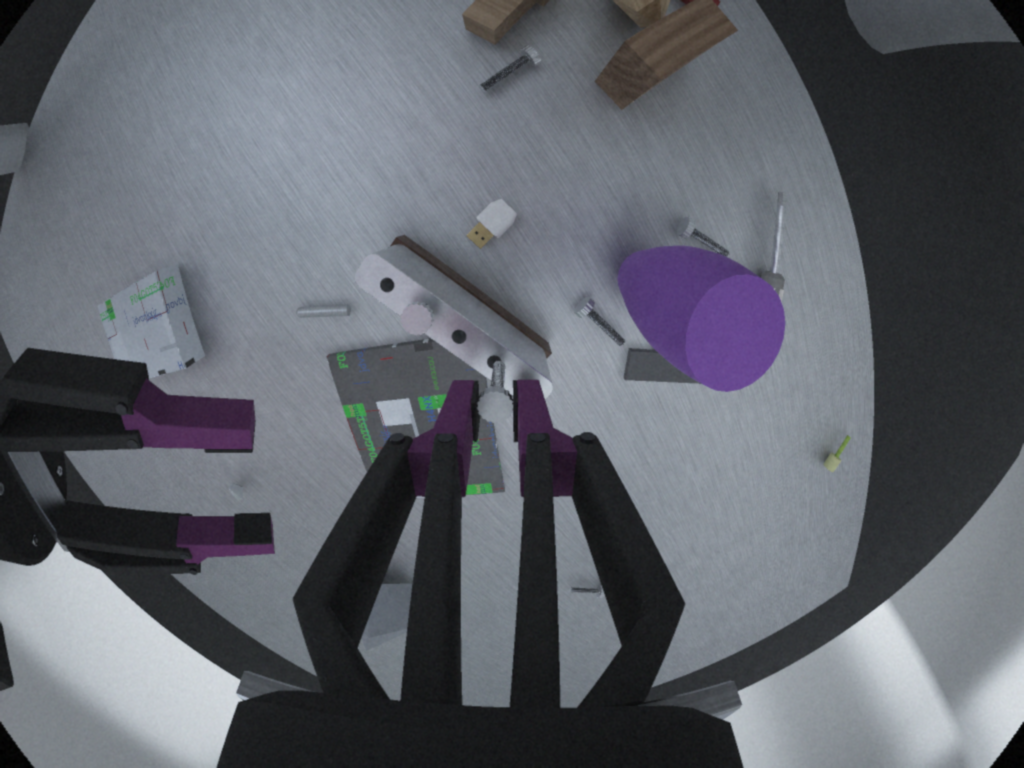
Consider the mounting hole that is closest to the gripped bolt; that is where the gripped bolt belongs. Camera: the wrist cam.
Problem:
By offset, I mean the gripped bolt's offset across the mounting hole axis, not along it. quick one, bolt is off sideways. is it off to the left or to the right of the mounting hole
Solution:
to the right
